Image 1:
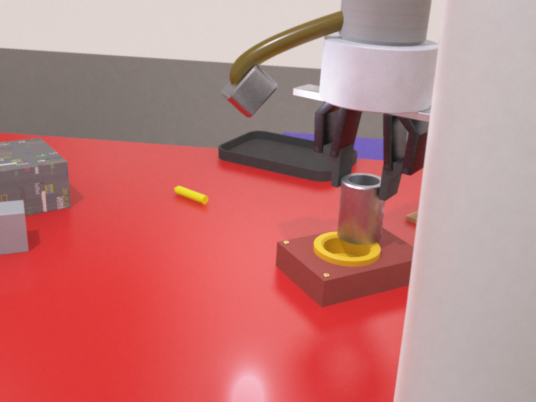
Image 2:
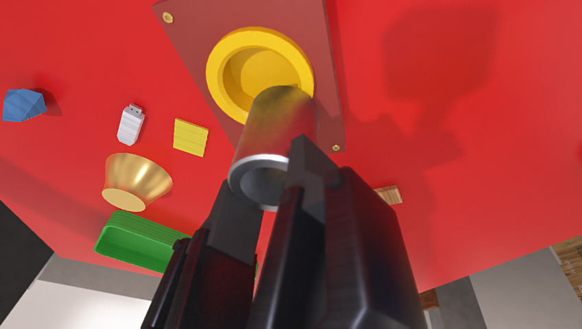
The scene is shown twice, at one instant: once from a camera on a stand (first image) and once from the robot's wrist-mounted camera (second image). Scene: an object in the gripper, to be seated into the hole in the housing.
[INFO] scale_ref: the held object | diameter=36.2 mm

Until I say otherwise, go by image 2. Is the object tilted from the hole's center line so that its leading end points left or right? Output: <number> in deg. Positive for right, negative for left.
0

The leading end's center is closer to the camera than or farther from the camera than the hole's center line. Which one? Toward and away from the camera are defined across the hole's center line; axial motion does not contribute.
Farther

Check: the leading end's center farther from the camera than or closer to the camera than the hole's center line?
Farther

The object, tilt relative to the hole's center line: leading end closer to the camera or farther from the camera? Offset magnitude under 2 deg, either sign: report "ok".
ok

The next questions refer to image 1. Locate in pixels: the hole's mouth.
(347, 245)

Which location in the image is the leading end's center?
(359, 235)

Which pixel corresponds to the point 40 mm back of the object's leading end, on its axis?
(363, 190)

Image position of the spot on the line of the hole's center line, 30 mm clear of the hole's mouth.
(350, 210)

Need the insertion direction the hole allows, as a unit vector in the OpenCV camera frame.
[-0.05, 0.93, 0.38]

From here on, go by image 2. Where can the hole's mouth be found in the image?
(259, 88)

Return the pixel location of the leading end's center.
(284, 116)

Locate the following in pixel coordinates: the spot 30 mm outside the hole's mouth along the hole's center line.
(246, 127)

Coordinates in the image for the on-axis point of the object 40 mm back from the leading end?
(274, 172)

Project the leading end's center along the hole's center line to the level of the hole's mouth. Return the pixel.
(285, 113)

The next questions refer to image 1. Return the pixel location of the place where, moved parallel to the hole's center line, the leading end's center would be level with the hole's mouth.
(358, 237)
